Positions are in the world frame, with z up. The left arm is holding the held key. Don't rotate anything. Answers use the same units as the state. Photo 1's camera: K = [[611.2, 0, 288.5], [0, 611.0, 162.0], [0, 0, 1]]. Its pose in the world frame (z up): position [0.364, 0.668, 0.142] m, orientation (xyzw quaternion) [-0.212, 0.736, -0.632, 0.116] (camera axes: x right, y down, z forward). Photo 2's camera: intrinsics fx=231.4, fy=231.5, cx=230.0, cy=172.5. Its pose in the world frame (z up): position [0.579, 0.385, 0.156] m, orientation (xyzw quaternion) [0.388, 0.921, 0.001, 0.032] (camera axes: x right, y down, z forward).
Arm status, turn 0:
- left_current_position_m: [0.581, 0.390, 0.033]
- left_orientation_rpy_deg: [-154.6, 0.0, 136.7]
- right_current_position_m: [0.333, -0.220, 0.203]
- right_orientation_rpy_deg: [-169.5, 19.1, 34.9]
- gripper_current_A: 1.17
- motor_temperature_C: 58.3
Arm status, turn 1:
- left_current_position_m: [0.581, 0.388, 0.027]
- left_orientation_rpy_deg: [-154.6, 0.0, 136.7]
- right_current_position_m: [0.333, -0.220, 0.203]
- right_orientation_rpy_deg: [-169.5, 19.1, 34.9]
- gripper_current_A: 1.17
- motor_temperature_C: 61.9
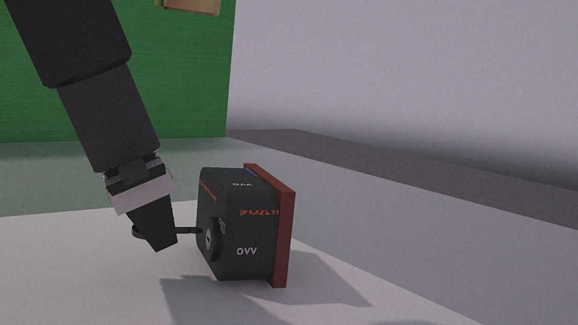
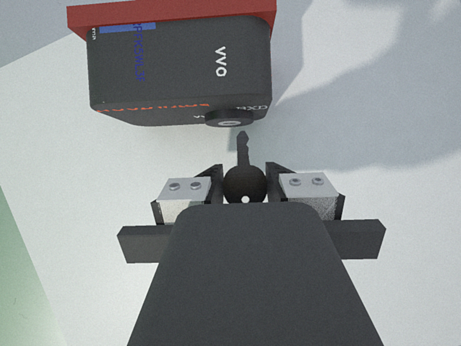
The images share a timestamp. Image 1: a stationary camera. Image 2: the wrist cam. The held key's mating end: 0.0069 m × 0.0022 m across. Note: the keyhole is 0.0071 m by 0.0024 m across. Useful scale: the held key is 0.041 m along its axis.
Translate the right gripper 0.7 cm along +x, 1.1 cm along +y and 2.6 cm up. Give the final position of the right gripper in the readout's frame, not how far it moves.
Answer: [0.340, -0.209, 0.229]
